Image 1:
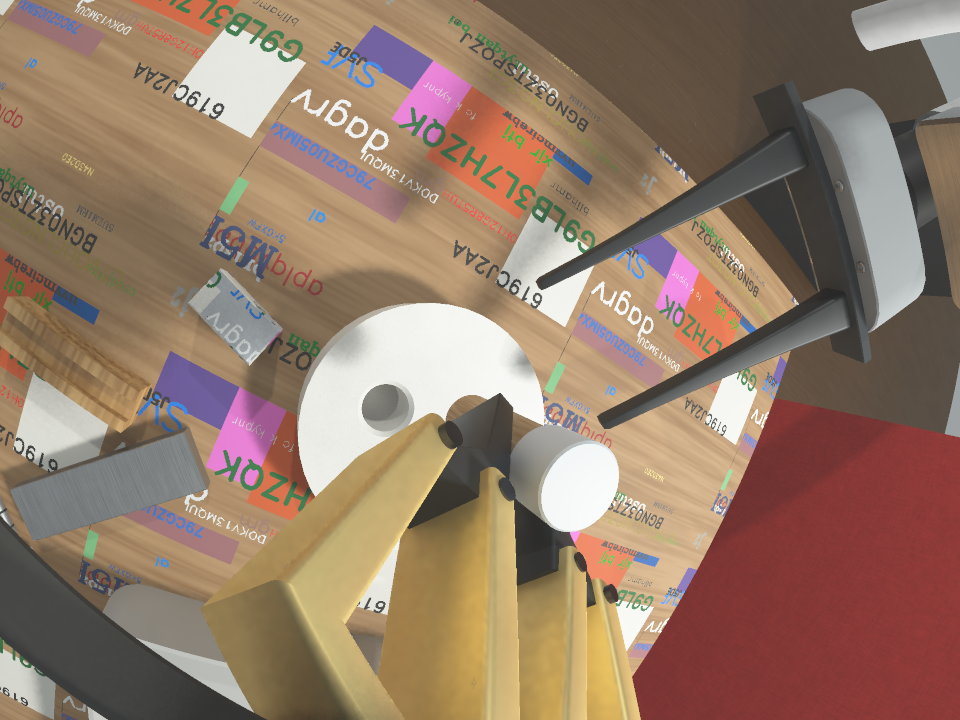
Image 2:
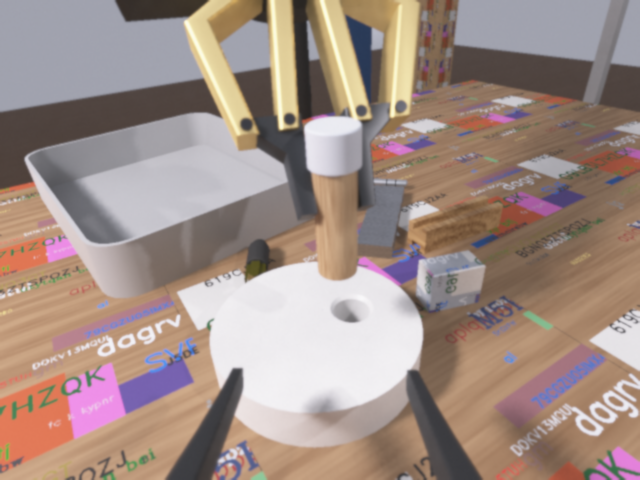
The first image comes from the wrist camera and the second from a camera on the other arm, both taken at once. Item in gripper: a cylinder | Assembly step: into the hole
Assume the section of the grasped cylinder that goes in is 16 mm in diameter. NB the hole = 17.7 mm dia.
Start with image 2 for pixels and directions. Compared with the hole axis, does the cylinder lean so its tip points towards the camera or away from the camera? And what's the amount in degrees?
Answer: 0°
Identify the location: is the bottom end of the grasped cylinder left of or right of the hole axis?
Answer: Left
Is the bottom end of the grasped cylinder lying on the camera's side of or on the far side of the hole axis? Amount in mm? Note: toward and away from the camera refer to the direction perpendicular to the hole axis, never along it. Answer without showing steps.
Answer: Camera's side, 17.6 mm
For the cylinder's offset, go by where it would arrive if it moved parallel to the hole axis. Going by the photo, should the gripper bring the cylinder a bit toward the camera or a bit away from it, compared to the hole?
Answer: A bit away from the camera, 17.6 mm.
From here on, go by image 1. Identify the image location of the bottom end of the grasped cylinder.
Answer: [470, 421]
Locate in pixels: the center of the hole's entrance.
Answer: [386, 408]
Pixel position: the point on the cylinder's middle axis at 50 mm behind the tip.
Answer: [557, 474]
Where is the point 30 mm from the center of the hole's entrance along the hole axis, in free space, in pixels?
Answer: [406, 429]
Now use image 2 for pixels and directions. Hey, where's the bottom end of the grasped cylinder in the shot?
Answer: [337, 268]
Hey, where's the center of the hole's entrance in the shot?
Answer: [351, 307]
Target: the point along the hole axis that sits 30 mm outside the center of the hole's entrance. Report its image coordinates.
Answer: [351, 256]
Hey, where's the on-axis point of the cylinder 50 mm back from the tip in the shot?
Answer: [334, 151]
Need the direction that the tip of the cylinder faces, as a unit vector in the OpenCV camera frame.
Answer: [0.05, 0.84, 0.53]
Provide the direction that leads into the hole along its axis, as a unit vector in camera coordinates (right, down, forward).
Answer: [0.05, 0.84, 0.53]
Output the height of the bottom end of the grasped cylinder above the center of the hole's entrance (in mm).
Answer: 36.2 mm
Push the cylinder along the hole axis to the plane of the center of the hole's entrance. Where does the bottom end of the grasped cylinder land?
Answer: [339, 334]
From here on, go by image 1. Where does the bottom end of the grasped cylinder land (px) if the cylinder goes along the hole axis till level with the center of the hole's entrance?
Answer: [435, 398]
